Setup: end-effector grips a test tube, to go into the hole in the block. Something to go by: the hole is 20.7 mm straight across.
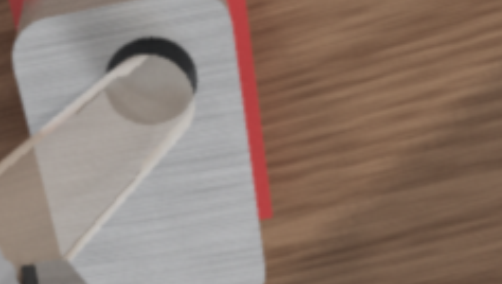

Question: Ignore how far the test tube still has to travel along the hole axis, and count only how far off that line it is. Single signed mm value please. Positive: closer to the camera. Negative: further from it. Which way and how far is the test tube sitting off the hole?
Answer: -1.3

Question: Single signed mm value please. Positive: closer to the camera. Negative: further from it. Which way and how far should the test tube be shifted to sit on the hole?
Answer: 1.3

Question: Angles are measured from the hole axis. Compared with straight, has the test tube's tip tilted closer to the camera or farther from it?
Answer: Farther from the camera.

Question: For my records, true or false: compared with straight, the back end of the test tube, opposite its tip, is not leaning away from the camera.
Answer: True

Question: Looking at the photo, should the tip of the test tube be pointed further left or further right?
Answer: It should be pointed further left.

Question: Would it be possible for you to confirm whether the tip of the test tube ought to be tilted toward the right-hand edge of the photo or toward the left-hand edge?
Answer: It ought to be tilted toward the left-hand edge.
